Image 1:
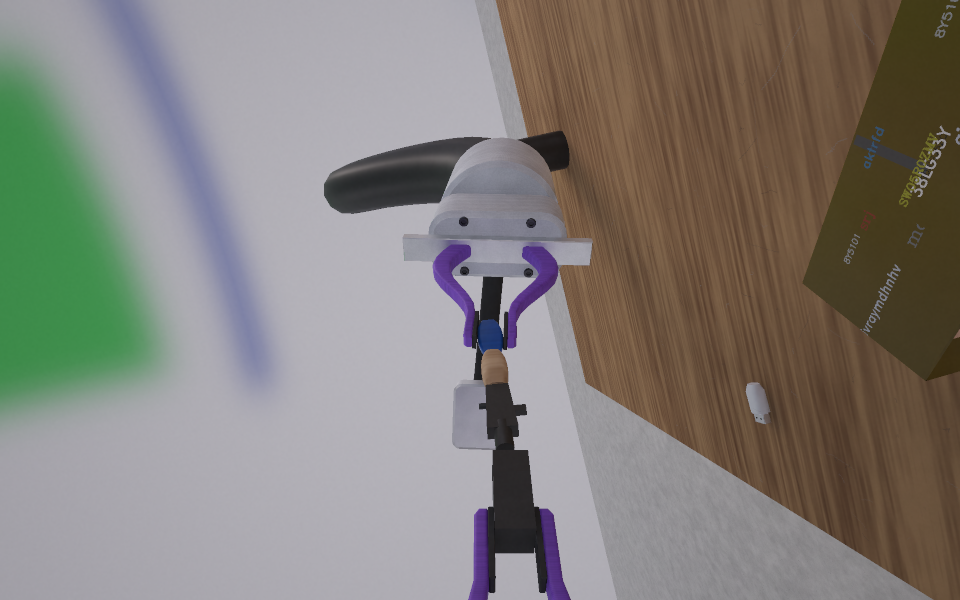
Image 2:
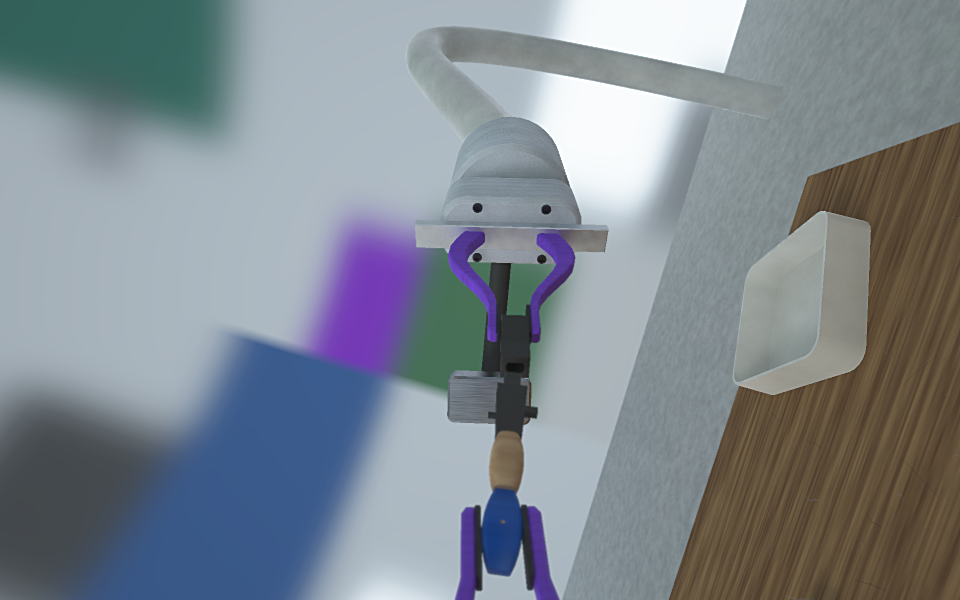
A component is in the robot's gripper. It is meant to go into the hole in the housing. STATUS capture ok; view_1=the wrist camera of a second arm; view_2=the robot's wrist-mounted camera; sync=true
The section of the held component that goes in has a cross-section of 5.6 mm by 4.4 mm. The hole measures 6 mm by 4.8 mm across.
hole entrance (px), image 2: [515, 367]
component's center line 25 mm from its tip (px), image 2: [508, 436]
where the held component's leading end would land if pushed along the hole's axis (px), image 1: [506, 463]
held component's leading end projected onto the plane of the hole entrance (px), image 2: [512, 365]
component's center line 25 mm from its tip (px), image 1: [497, 389]
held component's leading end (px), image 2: [512, 375]
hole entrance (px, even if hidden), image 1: [509, 461]

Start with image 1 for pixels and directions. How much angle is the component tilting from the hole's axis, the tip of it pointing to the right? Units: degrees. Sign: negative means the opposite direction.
4

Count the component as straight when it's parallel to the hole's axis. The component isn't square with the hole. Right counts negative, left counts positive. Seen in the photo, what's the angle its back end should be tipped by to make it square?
-4°
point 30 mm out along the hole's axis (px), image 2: [517, 436]

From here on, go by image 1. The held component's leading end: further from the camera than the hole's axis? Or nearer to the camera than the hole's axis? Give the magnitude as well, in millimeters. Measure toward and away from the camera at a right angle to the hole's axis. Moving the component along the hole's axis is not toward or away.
1 mm further
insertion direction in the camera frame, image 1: [0.00, 0.52, -0.86]
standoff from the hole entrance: 5 mm
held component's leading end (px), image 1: [505, 449]

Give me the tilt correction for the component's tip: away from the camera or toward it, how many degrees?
Toward the camera, 2°
